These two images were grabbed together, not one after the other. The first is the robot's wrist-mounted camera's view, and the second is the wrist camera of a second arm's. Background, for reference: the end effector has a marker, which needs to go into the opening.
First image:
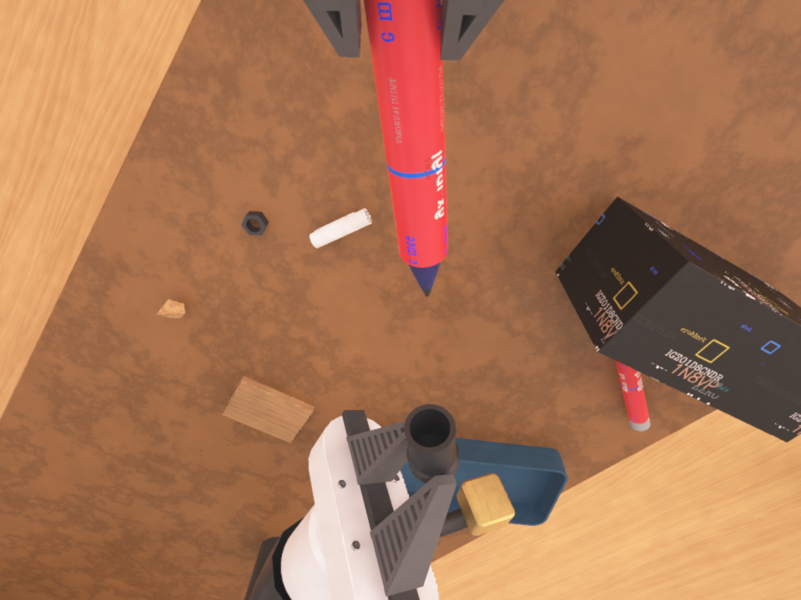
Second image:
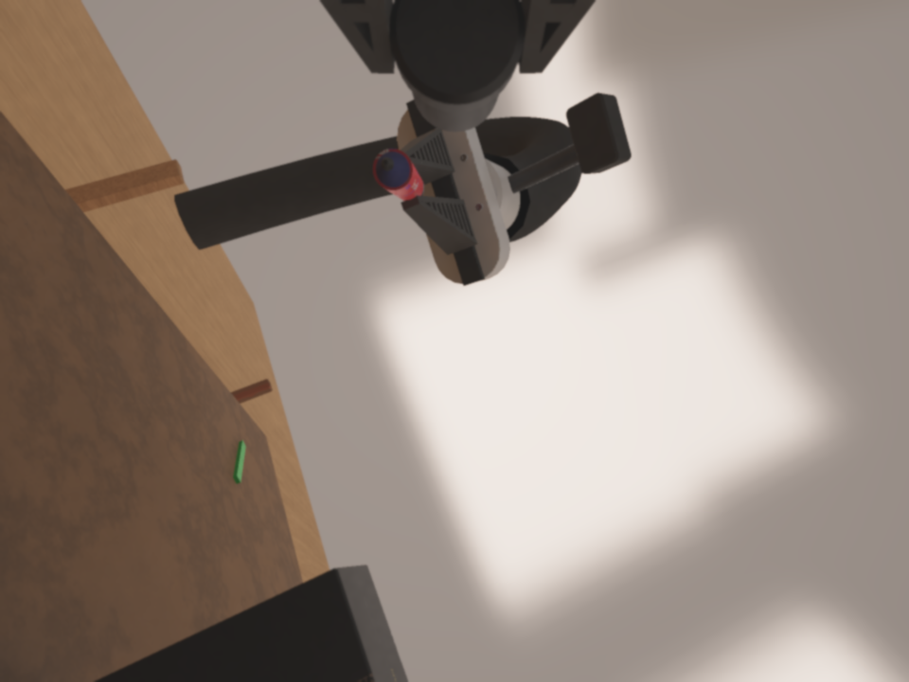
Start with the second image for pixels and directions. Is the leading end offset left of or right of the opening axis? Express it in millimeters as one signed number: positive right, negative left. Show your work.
Leading end at (385, 162), opening at (455, 84)
Gap along the axis ≈ 57.9 mm
Pushed straight in, it lands at (357, 132)
Its miss has a component of 98.6 px left
Scale that way ≈ 3.73 px/mm
Offset = 98.6 / 3.73 = 26.4 mm
So: -26.4

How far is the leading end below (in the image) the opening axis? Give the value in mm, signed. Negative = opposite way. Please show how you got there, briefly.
Leading end at (385, 162), opening at (455, 84)
Gap along the axis ≈ 57.9 mm
Pushed straight in, it lands at (357, 132)
Its miss has a component of 48.1 px down in the image
Scale that way ≈ 4.03 px/mm
Offset = 48.1 / 4.03 = 11.9 mm
So: +11.9
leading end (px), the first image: (427, 295)
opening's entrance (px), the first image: (429, 427)
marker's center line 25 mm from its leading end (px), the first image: (423, 248)
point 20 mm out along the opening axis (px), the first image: (427, 406)
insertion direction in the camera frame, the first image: [0.11, 0.65, 0.75]
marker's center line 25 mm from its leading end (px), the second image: (393, 169)
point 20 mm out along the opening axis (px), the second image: (455, 103)
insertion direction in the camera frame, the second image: [0.00, 0.22, -0.98]
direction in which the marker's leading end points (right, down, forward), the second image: [0.00, 0.22, -0.98]
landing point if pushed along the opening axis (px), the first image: (433, 372)

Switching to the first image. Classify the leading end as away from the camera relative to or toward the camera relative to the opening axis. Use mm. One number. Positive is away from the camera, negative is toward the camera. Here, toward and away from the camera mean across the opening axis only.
+28.7

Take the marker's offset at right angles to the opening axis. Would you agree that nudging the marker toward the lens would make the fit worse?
No
